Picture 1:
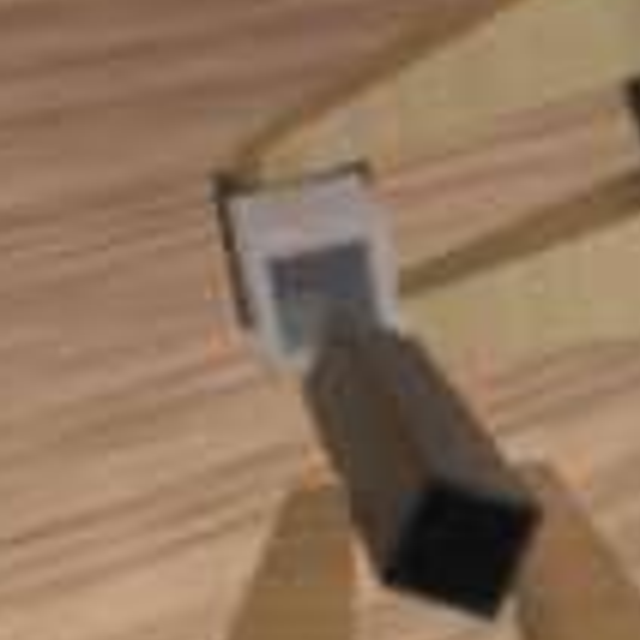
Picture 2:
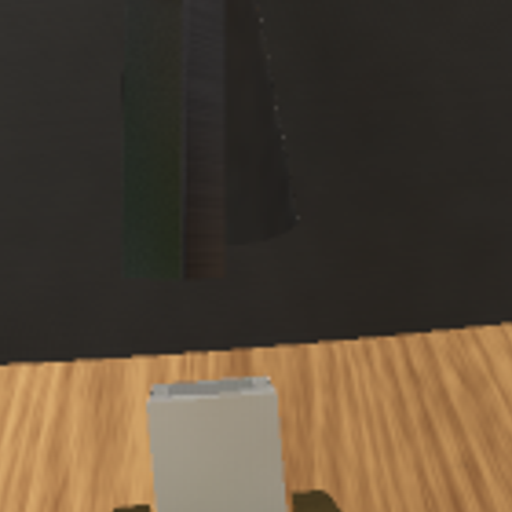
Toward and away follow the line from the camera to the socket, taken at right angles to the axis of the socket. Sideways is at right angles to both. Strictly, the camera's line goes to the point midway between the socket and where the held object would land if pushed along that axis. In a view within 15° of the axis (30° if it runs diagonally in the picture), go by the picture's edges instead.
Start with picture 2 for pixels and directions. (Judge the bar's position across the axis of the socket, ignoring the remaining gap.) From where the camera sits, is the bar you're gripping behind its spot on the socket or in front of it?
In front
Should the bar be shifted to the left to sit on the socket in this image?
No
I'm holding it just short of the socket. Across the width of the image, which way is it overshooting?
To the left.
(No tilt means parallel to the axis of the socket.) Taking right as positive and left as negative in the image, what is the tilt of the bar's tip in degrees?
-4.6°
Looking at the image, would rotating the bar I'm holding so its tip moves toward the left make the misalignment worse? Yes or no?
Yes
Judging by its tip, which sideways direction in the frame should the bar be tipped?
Right
